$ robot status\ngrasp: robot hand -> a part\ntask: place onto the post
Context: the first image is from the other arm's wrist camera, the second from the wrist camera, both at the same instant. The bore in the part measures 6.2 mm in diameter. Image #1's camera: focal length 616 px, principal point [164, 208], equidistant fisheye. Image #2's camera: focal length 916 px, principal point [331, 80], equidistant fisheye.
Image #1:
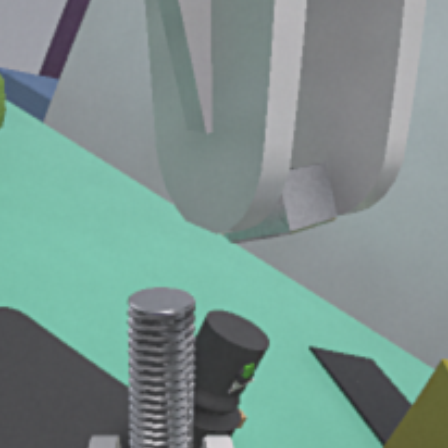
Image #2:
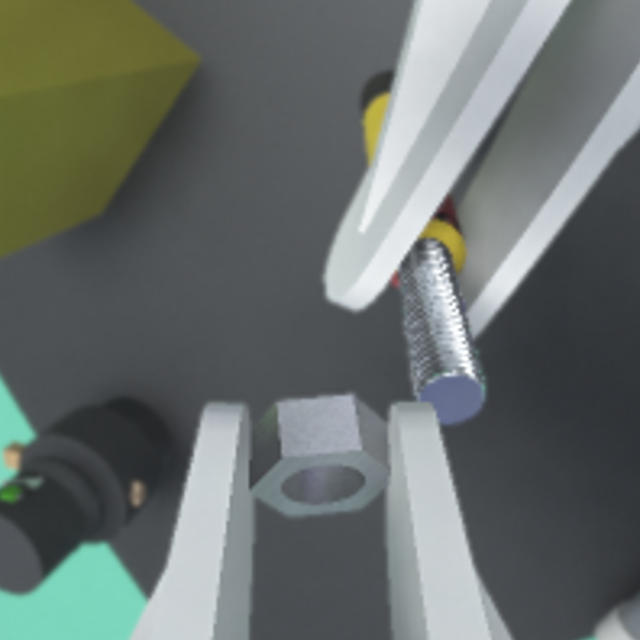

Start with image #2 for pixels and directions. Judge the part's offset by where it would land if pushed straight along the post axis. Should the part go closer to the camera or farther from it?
Farther

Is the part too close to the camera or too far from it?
Too close

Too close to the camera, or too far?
Too close.

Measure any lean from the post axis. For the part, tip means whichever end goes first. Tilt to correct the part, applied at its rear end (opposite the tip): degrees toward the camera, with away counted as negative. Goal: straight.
17°

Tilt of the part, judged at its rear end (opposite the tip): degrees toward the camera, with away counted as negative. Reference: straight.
-17°

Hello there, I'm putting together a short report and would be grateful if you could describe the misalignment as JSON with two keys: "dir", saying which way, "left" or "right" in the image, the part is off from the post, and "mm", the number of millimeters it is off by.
{"dir": "left", "mm": 10.9}

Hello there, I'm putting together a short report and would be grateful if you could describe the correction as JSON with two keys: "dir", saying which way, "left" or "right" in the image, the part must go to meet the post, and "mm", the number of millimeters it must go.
{"dir": "right", "mm": 10.9}

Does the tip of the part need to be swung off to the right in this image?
Yes.

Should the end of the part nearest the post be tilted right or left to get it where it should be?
right

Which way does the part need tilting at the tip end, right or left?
Right
